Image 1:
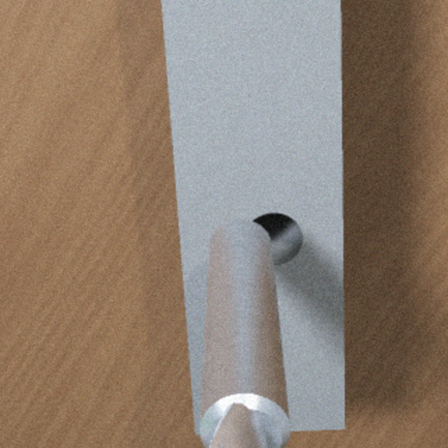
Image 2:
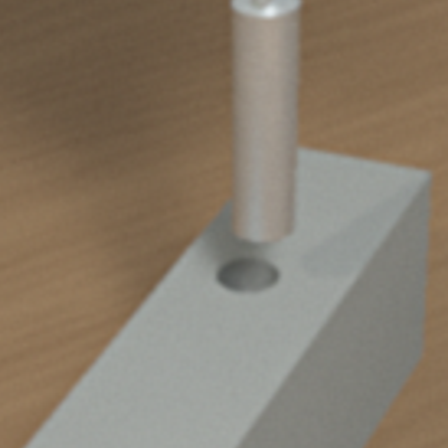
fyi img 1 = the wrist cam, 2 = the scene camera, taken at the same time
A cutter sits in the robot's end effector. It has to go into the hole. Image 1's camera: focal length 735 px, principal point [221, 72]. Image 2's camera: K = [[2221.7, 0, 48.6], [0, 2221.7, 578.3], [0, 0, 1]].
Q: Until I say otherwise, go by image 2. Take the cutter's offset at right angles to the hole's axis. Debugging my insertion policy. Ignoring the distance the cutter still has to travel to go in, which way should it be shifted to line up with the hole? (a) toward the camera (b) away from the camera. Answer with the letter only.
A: b

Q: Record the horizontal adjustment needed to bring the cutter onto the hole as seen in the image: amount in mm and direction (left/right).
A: 2 mm left

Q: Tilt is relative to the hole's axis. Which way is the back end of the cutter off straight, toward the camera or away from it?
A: Away from the camera, by 2°.

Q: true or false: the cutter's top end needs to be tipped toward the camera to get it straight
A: true
